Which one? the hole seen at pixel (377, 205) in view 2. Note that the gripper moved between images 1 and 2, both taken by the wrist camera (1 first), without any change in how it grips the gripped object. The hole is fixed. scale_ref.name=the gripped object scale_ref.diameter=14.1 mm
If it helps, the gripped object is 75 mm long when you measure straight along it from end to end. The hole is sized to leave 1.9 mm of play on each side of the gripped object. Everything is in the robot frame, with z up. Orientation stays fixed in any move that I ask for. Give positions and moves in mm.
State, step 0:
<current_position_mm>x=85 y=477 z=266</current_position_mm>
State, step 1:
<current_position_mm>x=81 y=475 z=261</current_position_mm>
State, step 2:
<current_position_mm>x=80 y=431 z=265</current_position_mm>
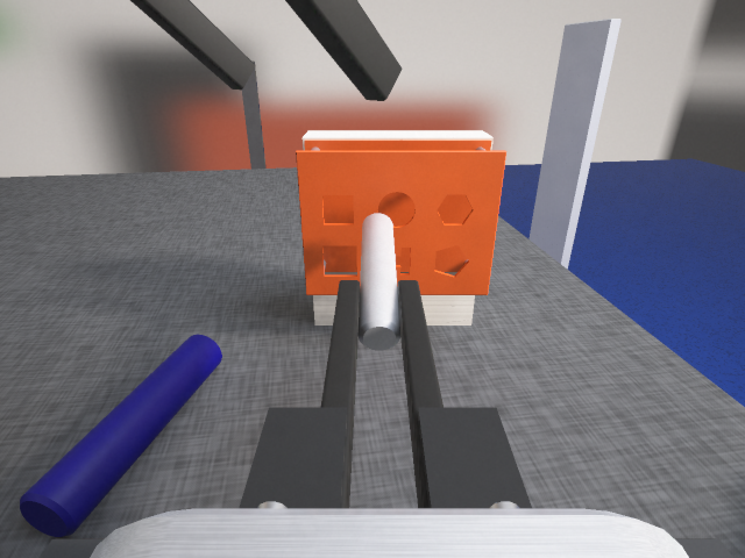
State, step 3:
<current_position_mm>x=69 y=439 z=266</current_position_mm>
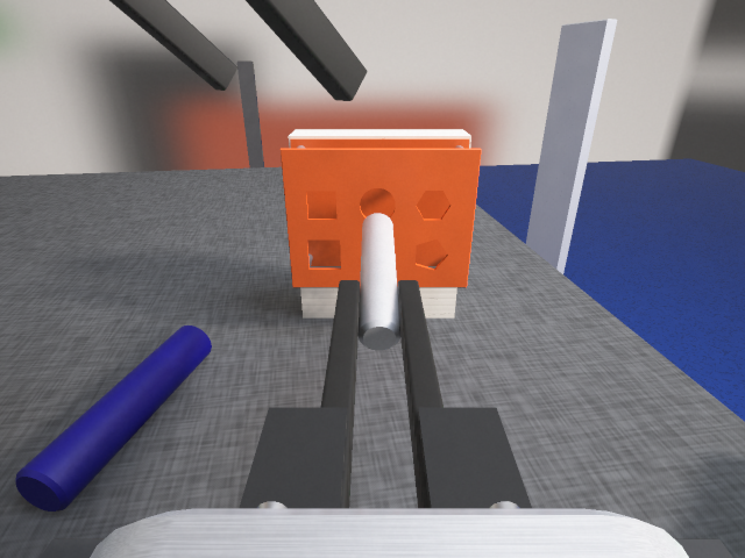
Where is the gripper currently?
x=69 y=439 z=266

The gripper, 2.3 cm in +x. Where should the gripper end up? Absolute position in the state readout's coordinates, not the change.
x=92 y=439 z=266

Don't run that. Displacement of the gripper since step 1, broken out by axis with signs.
x=-12 y=-36 z=5
